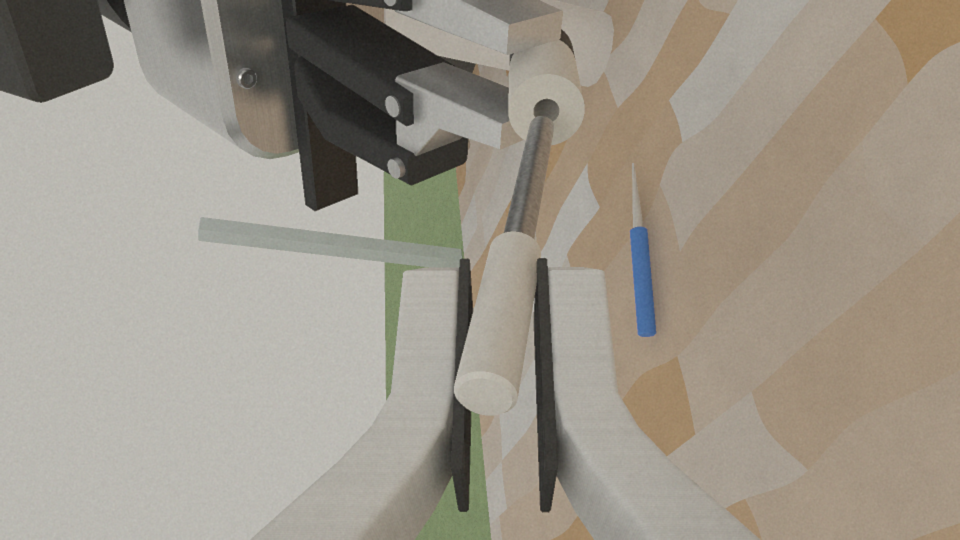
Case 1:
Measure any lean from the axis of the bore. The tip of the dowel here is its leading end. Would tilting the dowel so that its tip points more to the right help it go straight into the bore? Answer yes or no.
no
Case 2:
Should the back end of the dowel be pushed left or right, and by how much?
Right, 8°
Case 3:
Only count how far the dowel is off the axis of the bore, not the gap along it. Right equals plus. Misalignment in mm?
-1.0 mm
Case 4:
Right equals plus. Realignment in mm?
1.0 mm
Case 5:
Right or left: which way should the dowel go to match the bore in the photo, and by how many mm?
Right, 1.0 mm
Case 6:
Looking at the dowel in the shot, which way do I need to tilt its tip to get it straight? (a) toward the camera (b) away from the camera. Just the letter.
b
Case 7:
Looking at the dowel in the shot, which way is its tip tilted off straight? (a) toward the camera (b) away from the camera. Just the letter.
a
